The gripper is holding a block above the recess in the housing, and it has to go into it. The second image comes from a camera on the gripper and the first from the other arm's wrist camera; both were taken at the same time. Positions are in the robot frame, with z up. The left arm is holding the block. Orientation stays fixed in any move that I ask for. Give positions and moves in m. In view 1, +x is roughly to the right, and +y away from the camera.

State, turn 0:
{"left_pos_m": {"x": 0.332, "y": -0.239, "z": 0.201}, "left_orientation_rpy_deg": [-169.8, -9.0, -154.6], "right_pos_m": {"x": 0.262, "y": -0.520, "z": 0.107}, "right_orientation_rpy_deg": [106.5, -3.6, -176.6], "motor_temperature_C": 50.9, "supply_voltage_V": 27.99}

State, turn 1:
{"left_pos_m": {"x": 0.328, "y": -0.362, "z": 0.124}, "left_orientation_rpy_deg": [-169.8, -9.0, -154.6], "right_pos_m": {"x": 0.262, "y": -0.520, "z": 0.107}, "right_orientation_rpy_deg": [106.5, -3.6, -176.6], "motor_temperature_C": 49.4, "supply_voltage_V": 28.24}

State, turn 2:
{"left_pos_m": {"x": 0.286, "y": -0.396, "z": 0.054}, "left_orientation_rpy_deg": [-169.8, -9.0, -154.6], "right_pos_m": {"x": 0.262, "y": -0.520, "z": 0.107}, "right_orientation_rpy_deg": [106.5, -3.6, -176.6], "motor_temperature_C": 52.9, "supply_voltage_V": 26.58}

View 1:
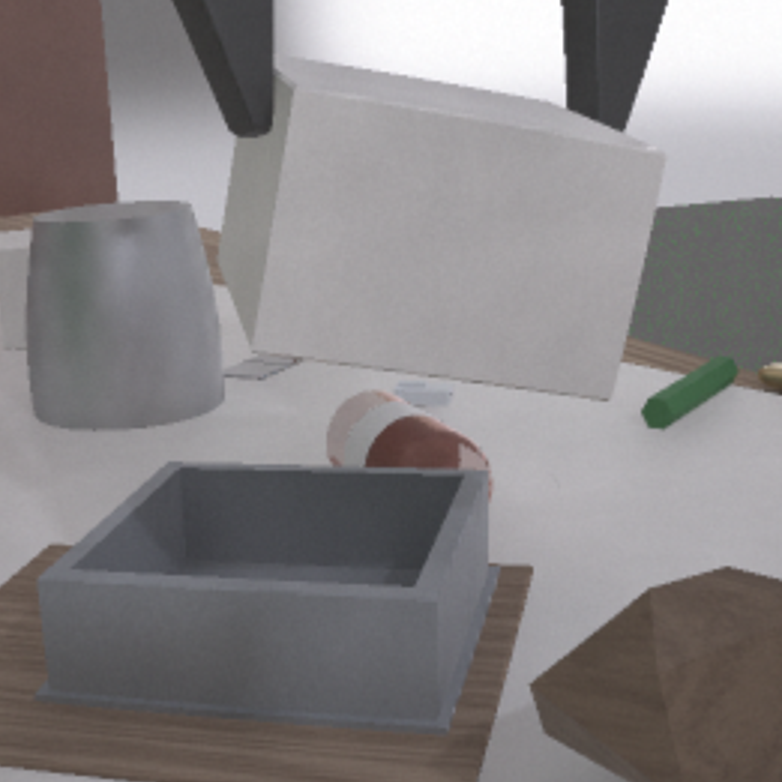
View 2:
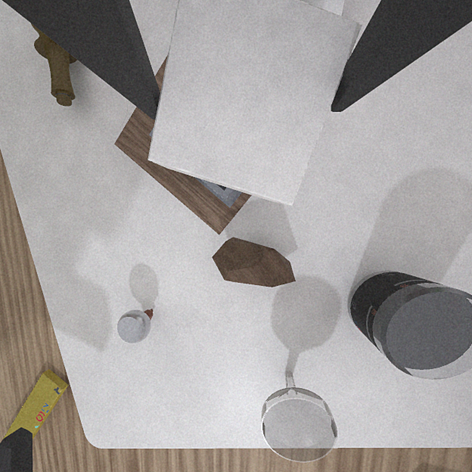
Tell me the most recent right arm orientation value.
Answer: [106.5, -3.6, -176.6]

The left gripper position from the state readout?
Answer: {"x": 0.286, "y": -0.396, "z": 0.054}
